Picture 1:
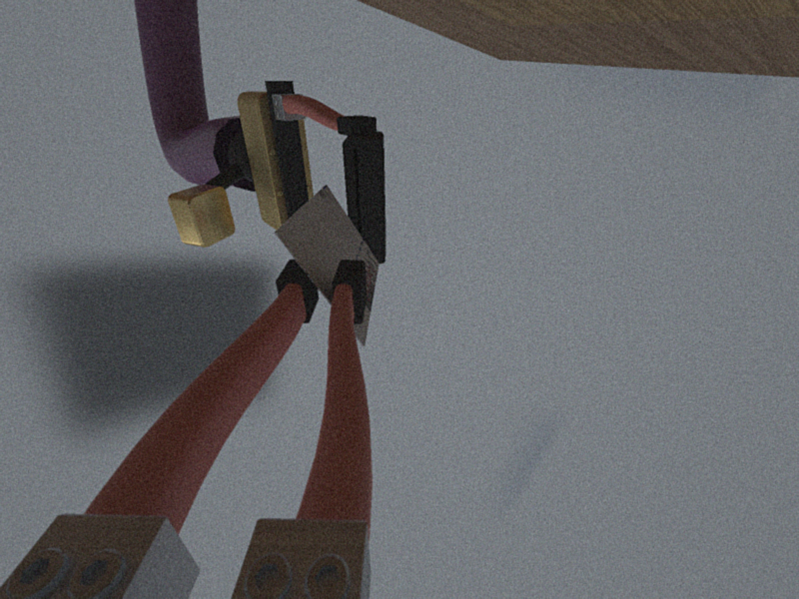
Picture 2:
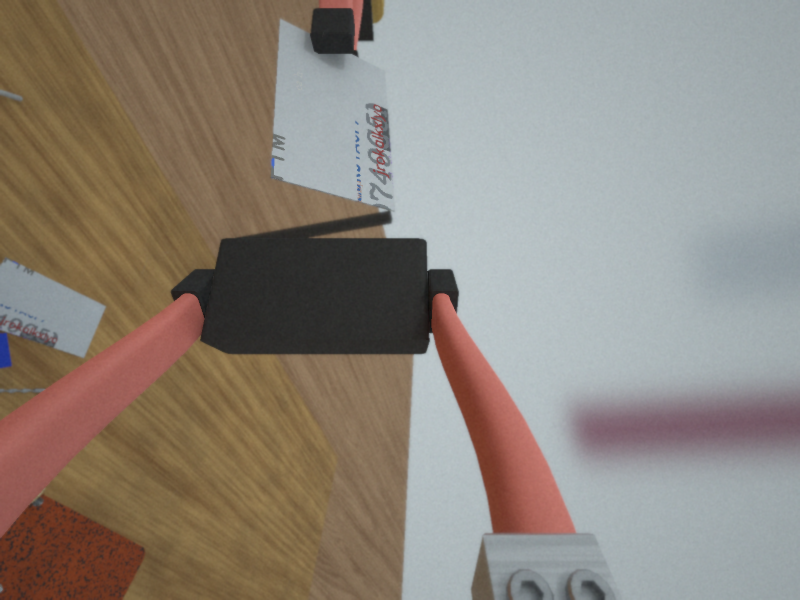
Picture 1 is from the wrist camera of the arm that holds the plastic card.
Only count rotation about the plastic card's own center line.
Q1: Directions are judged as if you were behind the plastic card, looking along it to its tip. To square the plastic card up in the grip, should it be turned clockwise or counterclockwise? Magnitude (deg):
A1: Clockwise, 31 deg
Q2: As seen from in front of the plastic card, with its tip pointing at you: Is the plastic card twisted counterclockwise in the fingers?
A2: No
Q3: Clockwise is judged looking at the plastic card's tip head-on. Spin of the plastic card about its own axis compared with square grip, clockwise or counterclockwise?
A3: Clockwise
